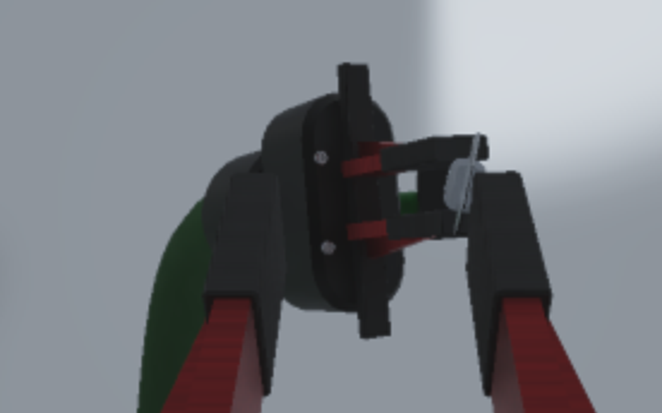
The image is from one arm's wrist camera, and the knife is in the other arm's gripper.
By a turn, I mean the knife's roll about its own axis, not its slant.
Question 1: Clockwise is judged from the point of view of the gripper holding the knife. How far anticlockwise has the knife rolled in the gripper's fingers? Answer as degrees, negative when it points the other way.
17
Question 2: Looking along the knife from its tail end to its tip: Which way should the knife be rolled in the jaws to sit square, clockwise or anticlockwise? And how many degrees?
17 degrees clockwise
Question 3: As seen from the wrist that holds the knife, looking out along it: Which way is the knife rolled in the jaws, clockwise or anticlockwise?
anticlockwise
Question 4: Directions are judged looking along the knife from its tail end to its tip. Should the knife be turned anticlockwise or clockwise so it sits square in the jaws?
clockwise
